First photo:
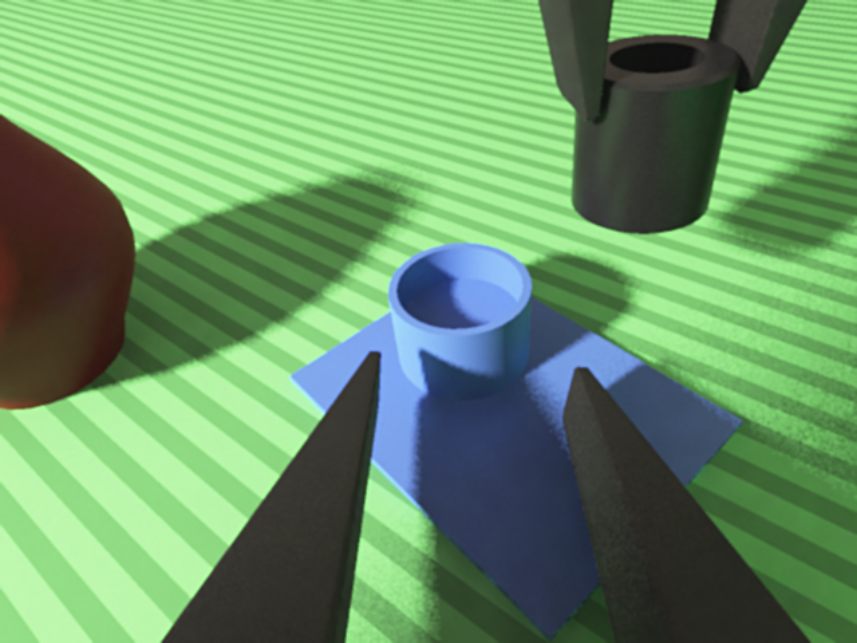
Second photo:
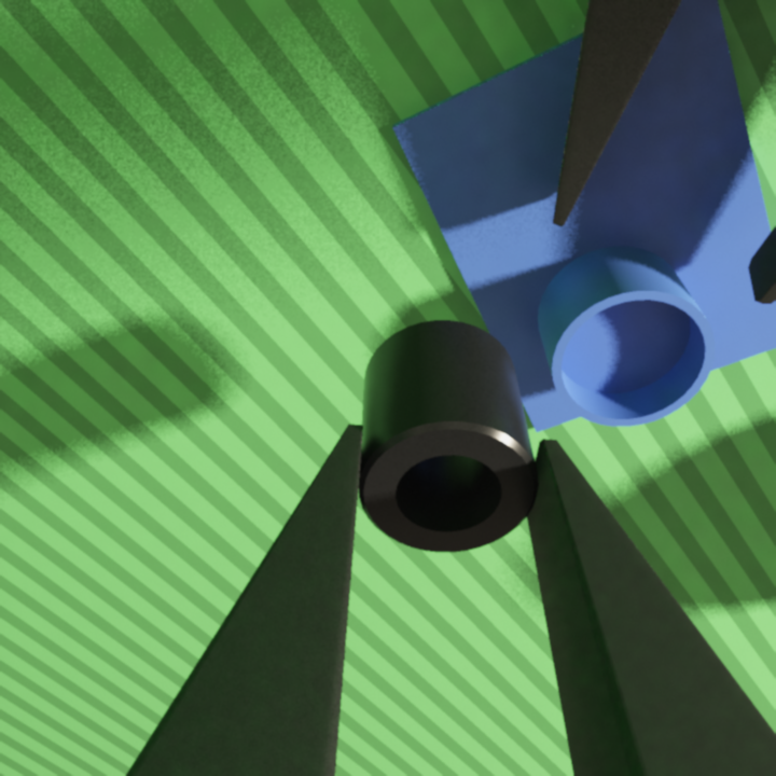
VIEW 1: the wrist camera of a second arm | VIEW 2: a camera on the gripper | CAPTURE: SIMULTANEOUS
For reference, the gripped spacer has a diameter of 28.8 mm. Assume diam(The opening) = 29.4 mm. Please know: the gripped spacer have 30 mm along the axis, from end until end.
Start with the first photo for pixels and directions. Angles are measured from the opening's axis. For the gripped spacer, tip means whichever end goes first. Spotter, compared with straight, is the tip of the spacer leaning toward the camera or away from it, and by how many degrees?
Toward the camera, 2°
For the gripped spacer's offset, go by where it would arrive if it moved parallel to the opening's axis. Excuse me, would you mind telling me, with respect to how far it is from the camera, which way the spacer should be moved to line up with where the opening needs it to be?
Nearer the camera
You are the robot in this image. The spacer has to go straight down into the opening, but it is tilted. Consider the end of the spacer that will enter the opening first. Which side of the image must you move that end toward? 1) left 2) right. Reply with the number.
1
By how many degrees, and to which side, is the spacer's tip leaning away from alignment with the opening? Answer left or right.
2 degrees, right
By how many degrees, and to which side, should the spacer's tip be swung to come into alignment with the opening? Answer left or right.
2 degrees, left
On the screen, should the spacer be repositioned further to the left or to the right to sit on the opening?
It should be repositioned further to the left.
